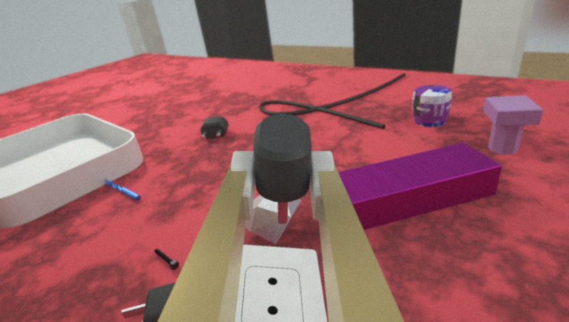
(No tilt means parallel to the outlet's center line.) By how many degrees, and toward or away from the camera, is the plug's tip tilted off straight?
6 degrees, away from the camera.
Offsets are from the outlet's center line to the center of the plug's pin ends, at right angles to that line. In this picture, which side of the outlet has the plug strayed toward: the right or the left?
It has strayed toward the left.
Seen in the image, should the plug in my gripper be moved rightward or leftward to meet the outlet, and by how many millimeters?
Rightward, 1.8 mm
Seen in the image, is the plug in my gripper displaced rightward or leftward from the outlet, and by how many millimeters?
Leftward, 1.8 mm
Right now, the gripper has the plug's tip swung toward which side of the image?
Right
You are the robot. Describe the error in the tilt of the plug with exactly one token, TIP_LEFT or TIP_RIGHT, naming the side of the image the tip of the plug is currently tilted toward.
TIP_RIGHT
